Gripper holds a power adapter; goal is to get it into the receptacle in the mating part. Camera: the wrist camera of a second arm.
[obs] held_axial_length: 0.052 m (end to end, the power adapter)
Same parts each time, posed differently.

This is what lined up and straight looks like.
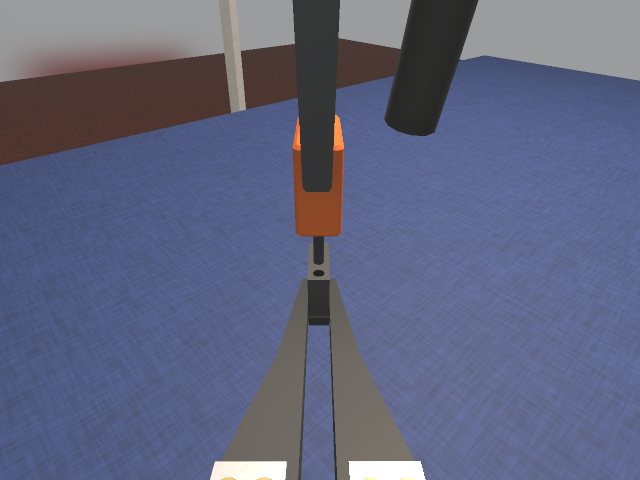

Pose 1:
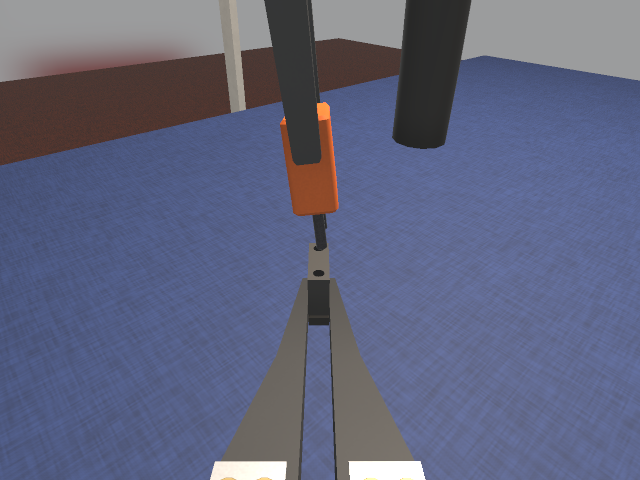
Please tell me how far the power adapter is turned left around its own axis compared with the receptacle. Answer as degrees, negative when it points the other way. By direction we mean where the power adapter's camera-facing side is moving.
1
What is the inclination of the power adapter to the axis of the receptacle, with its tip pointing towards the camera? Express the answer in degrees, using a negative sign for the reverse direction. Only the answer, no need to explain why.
7
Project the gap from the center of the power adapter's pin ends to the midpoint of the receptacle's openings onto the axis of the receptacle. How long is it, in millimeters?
10.6 mm

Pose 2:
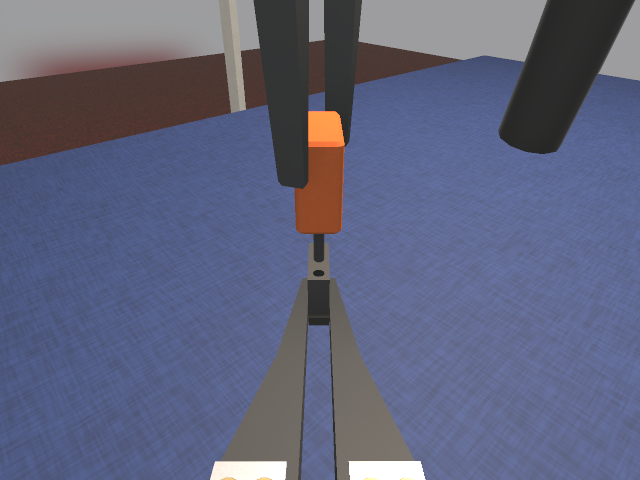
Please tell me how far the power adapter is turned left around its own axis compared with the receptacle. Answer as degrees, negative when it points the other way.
0
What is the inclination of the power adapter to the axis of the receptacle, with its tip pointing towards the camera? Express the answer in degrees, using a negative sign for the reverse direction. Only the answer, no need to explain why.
0
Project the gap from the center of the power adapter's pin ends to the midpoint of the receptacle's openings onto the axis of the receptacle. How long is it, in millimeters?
6.5 mm

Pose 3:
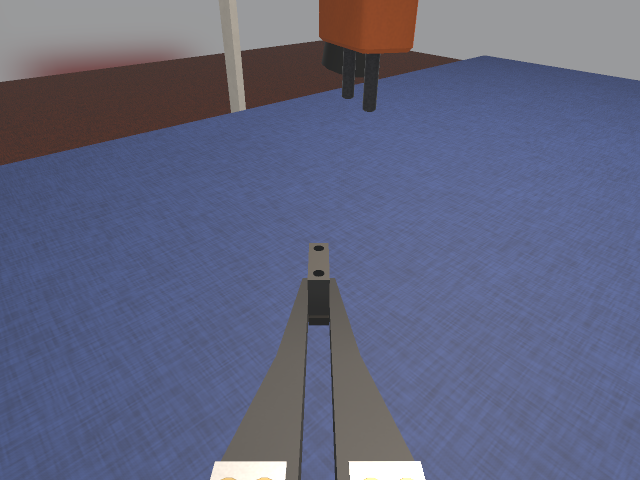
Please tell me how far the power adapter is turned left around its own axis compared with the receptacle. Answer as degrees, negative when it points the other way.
-18
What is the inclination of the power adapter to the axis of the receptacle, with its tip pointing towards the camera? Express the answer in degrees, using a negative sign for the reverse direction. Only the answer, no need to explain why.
0
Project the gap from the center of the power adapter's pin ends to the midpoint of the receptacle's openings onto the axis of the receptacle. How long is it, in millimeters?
66.1 mm

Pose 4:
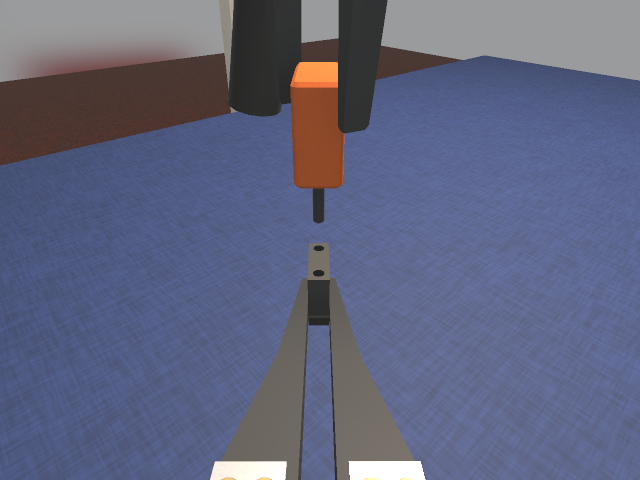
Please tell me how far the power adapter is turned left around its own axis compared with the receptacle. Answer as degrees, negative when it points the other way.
0
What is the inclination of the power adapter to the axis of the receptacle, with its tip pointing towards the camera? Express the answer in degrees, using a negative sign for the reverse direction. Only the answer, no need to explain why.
0
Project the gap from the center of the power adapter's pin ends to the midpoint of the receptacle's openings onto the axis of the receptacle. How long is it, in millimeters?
24.5 mm

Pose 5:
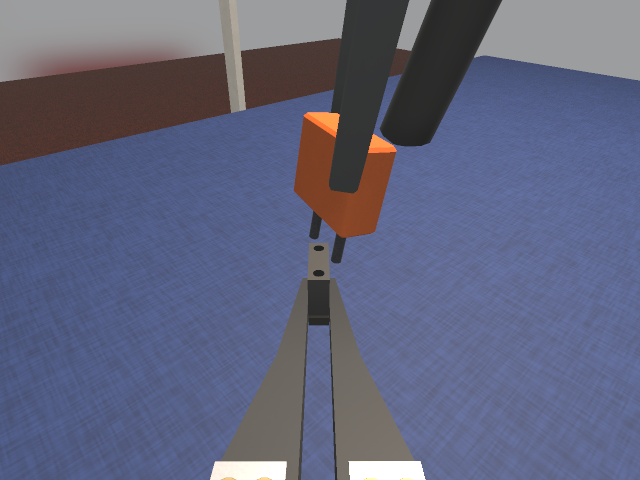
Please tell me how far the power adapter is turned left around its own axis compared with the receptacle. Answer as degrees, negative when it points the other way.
-29
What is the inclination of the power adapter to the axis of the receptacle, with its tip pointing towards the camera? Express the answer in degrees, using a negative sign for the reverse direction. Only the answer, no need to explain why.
0
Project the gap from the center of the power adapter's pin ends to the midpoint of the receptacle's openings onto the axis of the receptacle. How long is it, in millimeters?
5.9 mm

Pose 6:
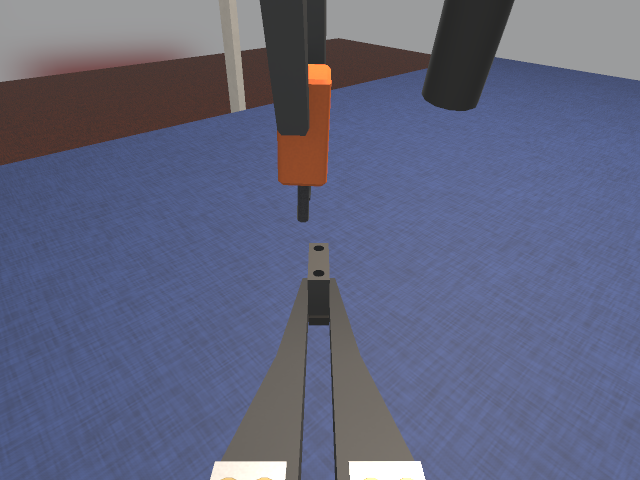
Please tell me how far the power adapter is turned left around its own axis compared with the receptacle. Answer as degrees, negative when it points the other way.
1
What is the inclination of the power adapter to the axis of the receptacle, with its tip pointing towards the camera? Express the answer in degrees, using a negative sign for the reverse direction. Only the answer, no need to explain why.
2
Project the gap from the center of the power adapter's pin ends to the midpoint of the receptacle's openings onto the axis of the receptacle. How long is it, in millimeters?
24.4 mm

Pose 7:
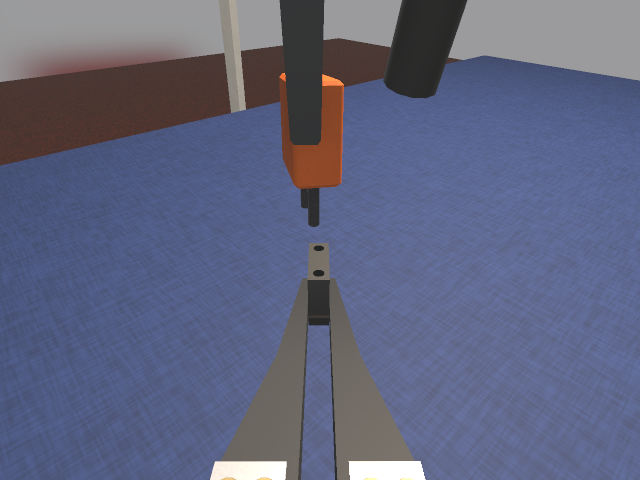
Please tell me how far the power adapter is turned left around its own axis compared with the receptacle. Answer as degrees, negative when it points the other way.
-11
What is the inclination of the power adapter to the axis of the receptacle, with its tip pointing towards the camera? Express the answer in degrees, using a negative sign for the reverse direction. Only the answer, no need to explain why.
6
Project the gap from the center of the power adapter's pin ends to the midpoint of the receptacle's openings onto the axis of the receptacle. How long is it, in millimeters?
22.3 mm
